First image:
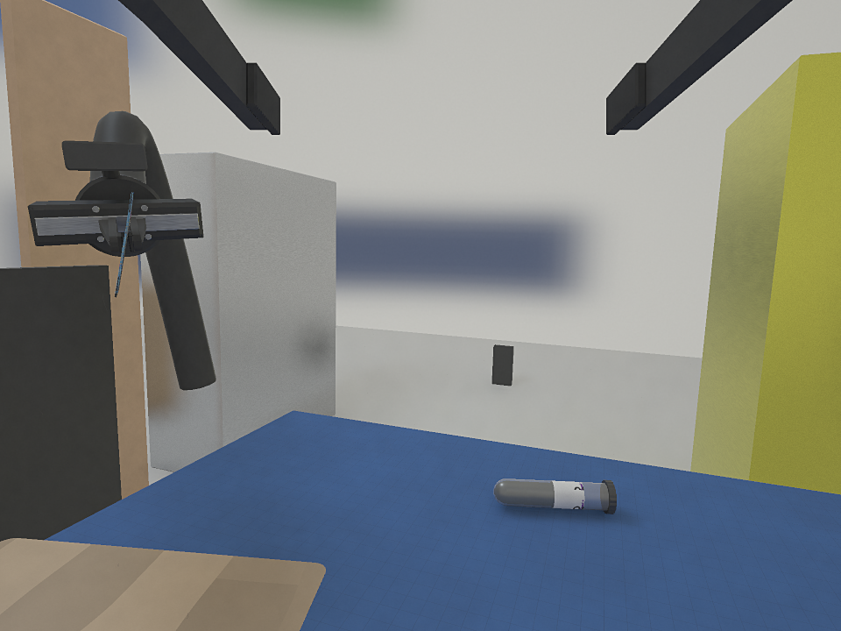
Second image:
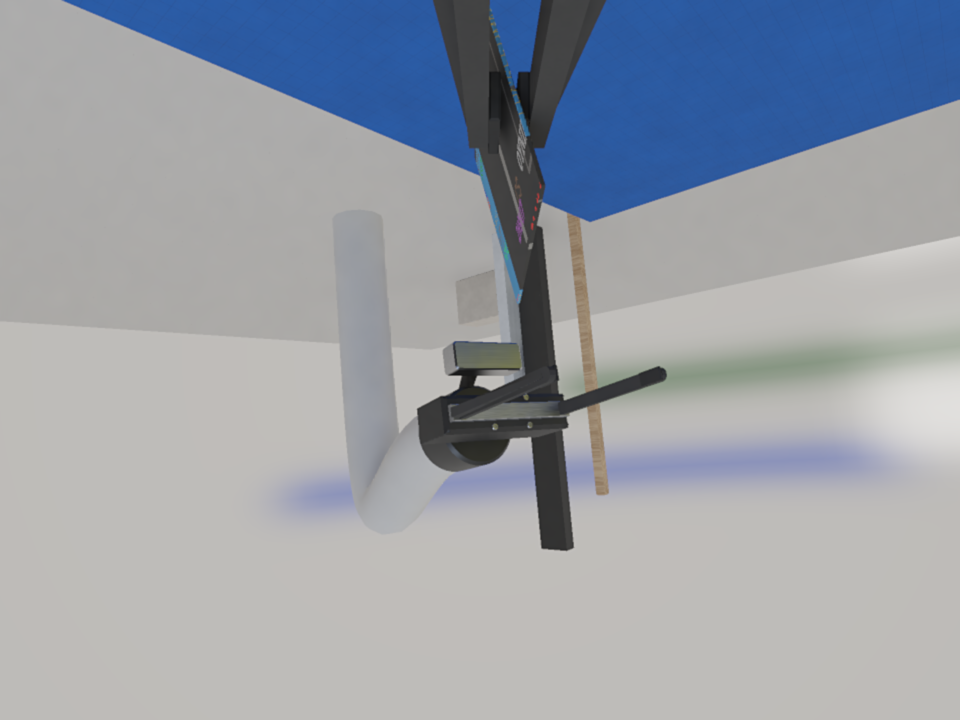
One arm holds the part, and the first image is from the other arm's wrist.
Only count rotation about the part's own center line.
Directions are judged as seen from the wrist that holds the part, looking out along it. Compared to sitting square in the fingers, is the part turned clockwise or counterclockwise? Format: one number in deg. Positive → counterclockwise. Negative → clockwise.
+15

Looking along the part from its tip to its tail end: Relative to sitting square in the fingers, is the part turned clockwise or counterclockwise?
Clockwise

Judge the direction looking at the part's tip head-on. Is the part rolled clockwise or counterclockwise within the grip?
Clockwise

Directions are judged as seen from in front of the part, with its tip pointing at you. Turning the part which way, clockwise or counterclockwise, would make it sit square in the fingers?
Counterclockwise
